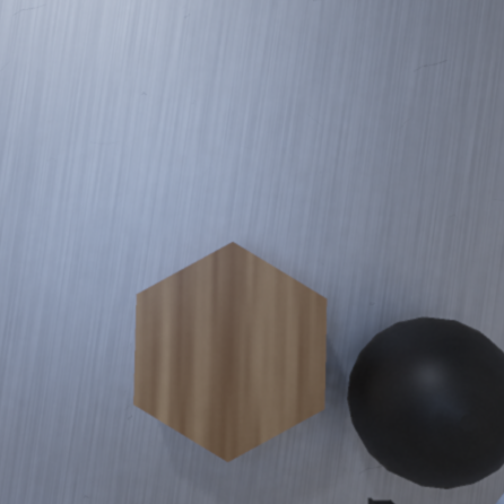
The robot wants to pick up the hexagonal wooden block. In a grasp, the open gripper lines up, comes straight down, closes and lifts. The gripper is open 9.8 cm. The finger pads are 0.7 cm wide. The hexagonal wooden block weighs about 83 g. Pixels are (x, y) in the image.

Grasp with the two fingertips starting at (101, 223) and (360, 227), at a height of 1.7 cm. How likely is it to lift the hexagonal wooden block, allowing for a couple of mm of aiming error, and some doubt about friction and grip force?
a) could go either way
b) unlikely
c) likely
b
